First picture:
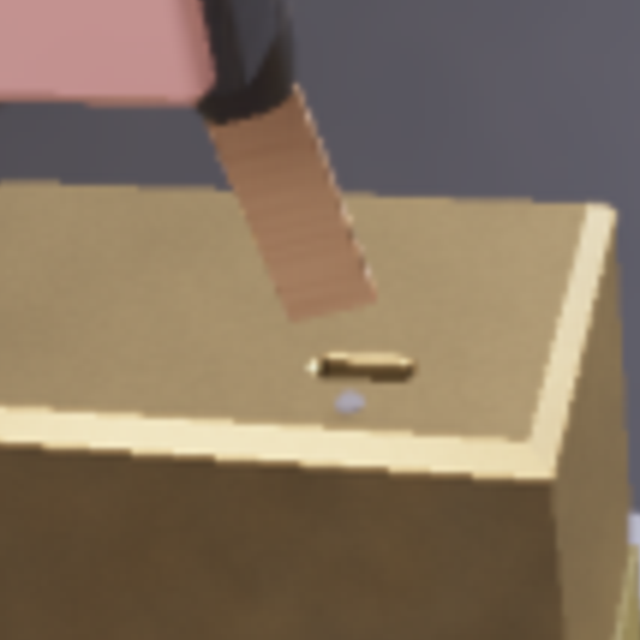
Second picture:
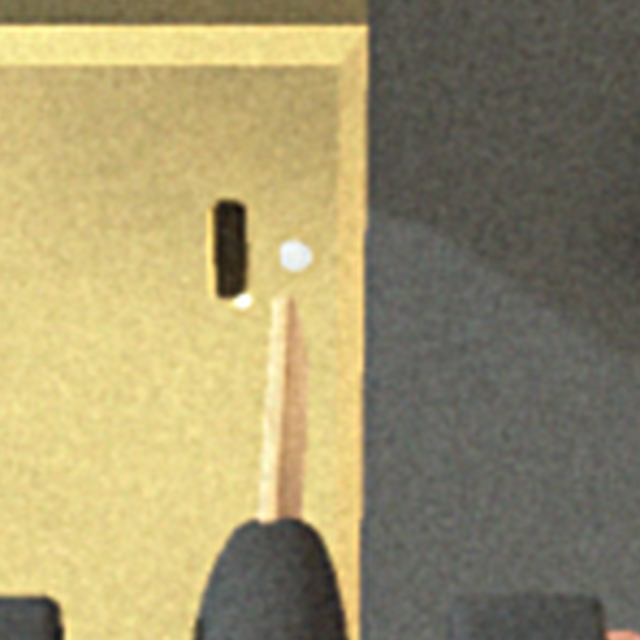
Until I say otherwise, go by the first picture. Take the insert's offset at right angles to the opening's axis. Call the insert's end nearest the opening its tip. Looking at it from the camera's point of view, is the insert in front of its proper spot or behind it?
front
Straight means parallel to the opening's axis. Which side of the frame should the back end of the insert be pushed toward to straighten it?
Right
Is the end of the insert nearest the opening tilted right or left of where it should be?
right
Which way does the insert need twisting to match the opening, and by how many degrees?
Clockwise, 9°
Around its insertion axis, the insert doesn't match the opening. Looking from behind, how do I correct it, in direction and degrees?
Clockwise by 9°
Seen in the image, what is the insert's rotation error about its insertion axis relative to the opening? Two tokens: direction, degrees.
anticlockwise 9
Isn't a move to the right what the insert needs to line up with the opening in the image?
Yes
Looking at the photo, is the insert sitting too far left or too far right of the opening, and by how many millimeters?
Too far left, 1.4 mm
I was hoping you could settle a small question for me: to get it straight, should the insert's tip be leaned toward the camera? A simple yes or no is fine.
No
